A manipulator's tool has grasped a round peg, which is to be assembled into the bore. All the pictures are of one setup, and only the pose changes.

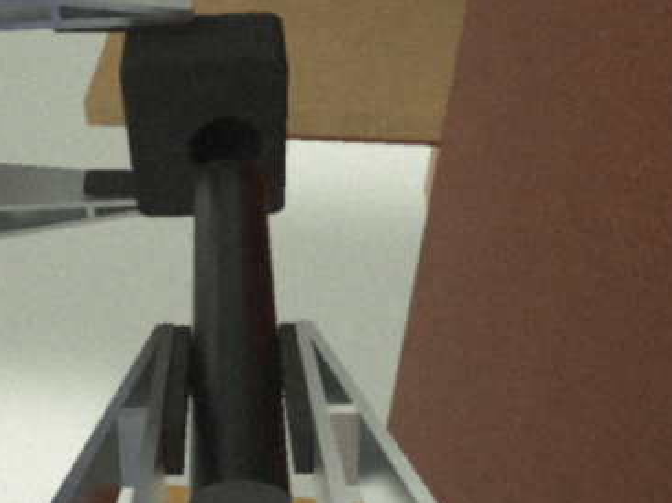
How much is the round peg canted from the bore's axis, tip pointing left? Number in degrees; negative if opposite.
0

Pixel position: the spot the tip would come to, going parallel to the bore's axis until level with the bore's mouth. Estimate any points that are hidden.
(228, 148)

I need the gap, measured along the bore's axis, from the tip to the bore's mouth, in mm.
10

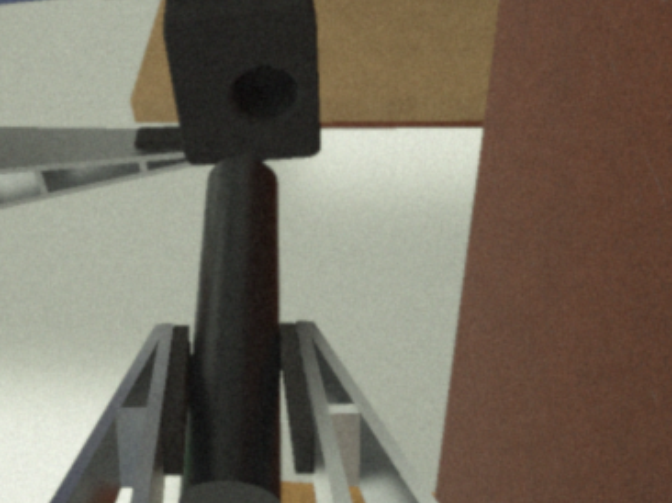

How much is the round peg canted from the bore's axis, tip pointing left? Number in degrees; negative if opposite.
-3

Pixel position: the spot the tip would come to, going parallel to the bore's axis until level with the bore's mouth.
(240, 91)

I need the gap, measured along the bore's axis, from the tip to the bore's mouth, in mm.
28

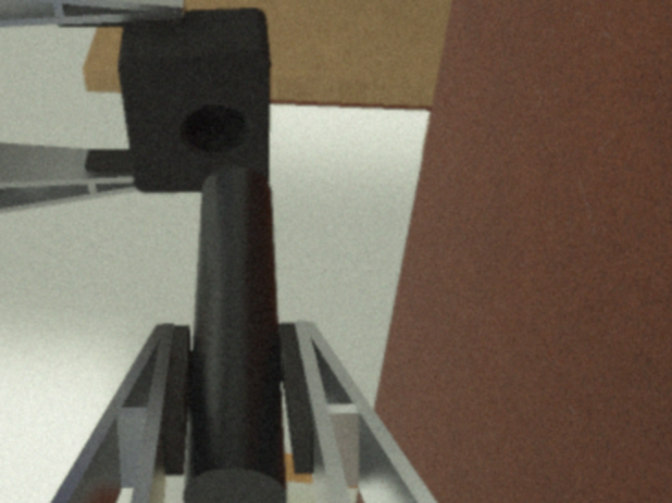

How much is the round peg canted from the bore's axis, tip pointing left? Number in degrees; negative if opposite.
-2

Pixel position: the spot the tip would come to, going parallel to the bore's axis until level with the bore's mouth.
(233, 108)

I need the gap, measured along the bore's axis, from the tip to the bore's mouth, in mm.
25

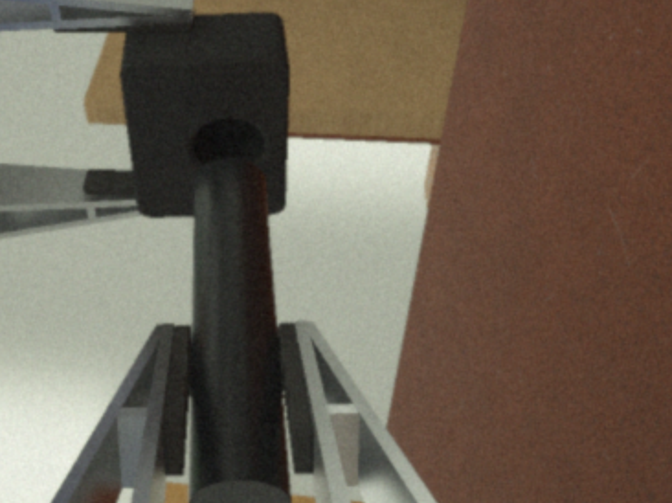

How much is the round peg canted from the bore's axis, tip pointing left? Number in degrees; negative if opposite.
0

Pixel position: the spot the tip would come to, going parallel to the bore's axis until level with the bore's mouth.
(228, 148)

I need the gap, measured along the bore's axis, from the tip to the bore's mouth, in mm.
10

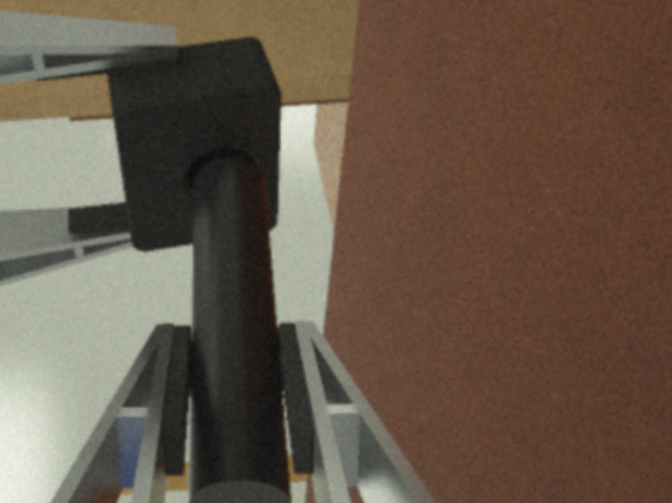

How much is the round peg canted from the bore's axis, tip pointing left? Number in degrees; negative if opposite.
-10

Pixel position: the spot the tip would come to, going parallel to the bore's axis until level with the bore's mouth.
(222, 159)

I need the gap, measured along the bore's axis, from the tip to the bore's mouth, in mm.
7

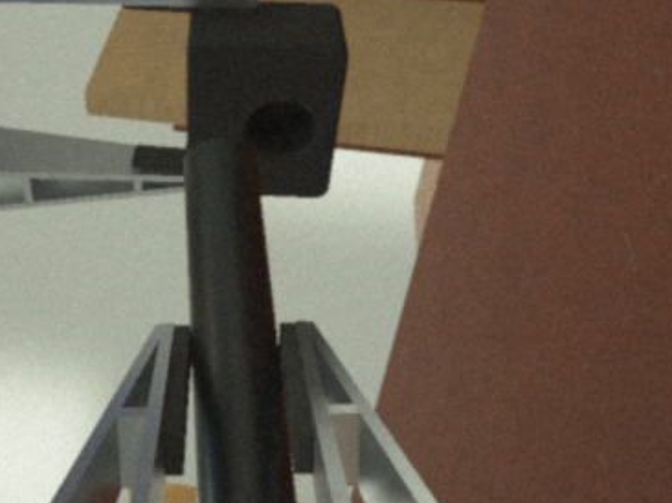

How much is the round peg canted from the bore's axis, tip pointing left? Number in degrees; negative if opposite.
5

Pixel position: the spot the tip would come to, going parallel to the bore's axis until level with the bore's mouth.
(222, 97)

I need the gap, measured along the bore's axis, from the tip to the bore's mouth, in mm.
19

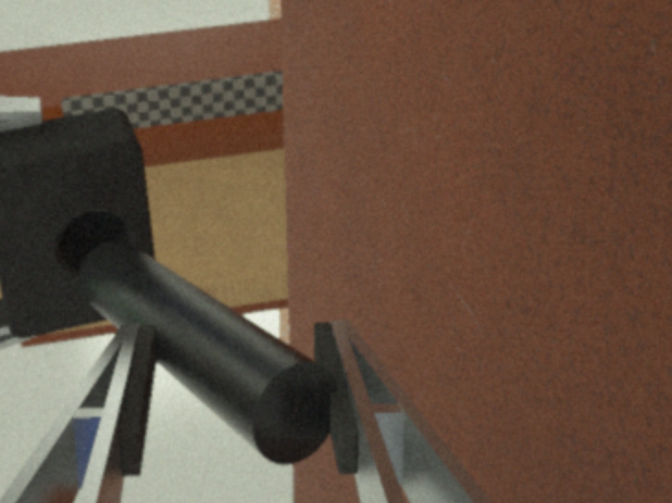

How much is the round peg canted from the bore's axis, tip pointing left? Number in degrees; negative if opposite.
17

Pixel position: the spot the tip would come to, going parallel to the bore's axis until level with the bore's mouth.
(106, 252)

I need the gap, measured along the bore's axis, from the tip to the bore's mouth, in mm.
8

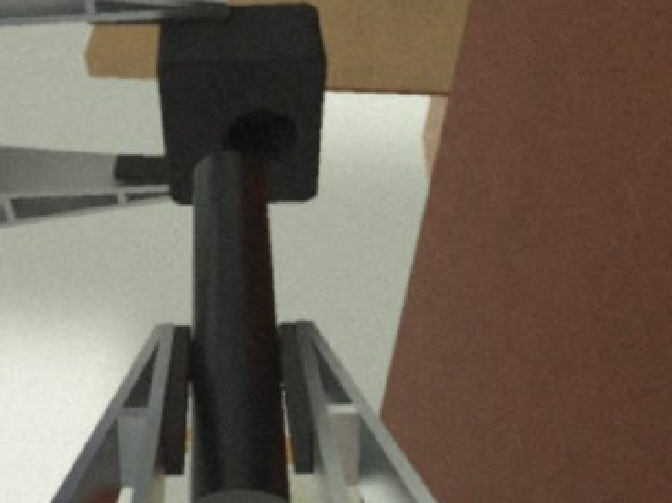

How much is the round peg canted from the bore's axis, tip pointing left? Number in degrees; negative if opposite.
0

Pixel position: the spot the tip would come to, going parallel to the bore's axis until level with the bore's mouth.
(228, 133)

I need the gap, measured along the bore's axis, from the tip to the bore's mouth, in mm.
12
